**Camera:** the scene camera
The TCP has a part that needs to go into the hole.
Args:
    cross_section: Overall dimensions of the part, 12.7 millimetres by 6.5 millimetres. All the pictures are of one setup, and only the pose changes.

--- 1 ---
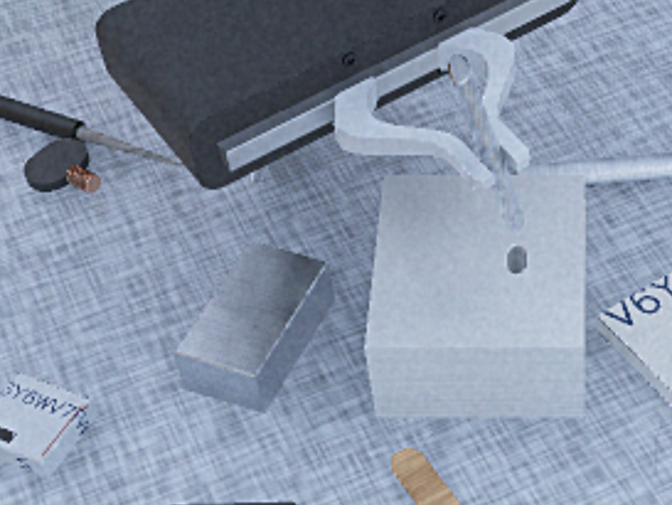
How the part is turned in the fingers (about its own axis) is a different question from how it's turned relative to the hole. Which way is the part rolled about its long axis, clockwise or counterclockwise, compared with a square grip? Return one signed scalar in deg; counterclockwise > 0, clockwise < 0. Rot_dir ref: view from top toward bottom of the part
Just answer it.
-26
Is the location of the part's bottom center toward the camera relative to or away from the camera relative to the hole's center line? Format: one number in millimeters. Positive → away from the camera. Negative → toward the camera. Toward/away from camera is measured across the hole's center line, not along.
-10.3
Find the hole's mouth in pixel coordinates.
[516, 258]

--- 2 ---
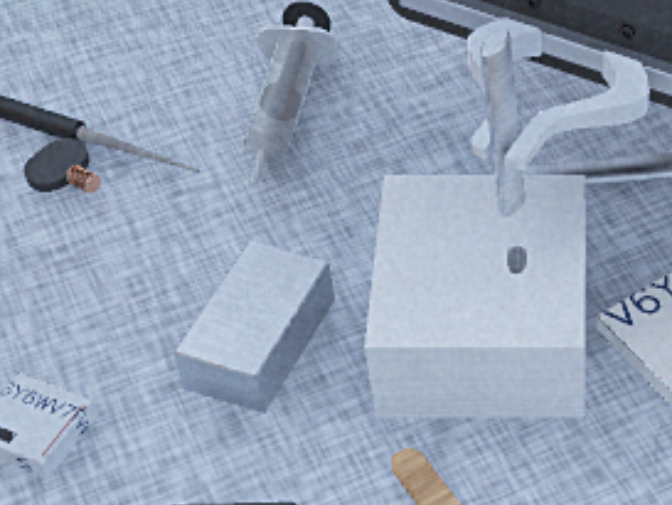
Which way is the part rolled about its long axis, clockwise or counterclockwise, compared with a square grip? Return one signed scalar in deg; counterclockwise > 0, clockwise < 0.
-6
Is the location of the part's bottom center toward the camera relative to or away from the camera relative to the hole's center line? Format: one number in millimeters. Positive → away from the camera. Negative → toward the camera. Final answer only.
-2.9
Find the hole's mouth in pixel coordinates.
[516, 258]
